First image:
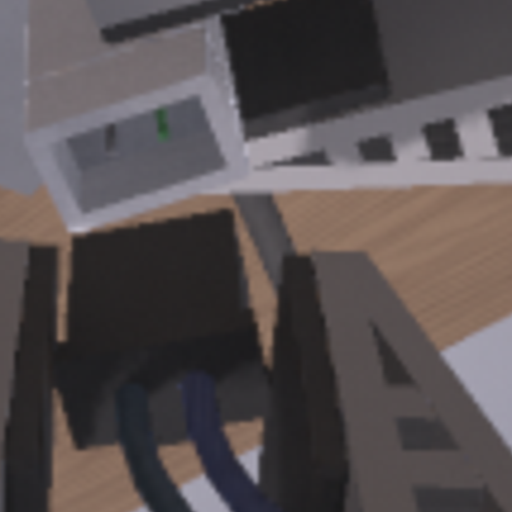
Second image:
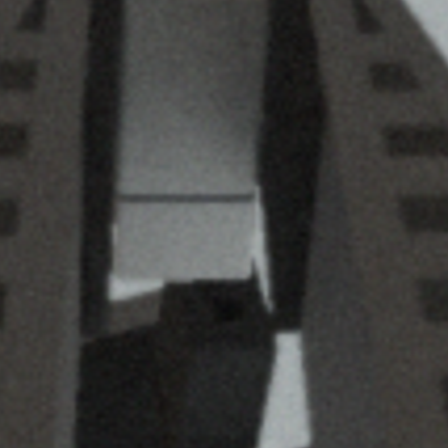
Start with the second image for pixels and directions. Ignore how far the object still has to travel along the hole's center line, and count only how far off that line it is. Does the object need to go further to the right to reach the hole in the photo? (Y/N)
N

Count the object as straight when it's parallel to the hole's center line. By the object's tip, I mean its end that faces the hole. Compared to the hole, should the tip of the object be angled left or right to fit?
Left.

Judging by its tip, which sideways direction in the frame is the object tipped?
Right

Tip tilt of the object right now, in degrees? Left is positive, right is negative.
-5°
